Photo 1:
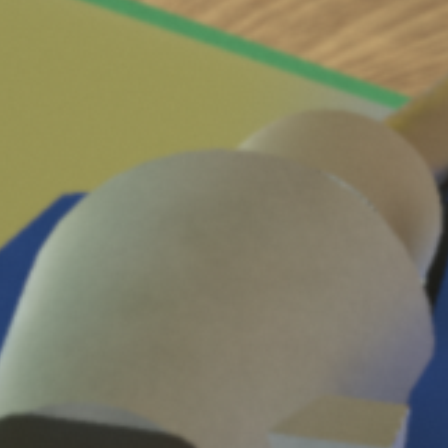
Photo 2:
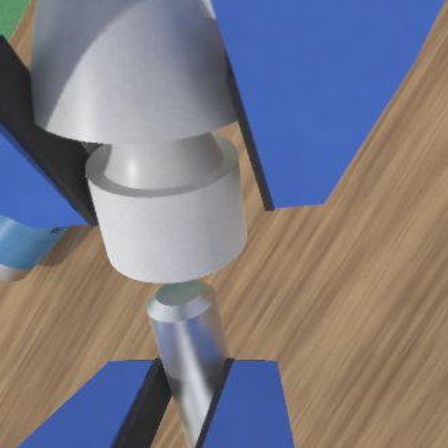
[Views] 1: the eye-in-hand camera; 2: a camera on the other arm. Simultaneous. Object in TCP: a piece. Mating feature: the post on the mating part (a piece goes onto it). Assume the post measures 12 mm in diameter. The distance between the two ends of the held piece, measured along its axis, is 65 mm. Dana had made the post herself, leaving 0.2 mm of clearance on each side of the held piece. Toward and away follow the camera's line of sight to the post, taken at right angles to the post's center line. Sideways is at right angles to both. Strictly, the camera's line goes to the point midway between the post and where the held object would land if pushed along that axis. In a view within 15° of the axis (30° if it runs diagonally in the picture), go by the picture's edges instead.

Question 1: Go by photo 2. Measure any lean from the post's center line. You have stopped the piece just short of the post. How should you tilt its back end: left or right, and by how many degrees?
Left, 2.5°
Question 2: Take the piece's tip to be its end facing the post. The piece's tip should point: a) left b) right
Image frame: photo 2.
b
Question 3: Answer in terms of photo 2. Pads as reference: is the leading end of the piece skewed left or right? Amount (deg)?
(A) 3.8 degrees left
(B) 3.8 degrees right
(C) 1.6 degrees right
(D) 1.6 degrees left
A
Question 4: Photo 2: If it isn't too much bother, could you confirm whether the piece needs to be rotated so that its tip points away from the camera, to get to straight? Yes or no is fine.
No
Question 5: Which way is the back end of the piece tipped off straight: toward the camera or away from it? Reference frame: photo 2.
The back end is tipped toward the camera.
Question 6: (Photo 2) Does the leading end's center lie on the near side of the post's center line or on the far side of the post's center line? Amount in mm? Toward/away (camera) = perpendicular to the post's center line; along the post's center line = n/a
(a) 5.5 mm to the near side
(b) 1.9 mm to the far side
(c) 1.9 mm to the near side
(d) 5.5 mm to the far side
b
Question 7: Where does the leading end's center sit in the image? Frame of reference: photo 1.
(330, 215)
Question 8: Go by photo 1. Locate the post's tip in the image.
(346, 211)
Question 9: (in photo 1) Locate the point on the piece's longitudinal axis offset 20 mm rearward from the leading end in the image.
(263, 299)
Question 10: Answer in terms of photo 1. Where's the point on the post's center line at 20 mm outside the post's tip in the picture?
(272, 275)
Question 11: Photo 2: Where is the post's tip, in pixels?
(179, 291)
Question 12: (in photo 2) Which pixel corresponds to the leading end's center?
(179, 241)
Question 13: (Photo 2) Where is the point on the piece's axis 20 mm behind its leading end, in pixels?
(160, 140)
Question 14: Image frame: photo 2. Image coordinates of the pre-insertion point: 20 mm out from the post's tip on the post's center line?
(153, 194)
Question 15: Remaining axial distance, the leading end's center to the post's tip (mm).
9.0 mm
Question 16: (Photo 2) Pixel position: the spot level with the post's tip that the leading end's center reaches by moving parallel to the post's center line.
(190, 282)
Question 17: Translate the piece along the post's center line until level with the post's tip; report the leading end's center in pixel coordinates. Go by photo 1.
(359, 190)
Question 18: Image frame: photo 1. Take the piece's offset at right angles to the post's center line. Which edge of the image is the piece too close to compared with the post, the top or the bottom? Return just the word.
top
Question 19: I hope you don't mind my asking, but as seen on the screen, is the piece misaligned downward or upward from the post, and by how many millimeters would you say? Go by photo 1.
Upward, 2.4 mm
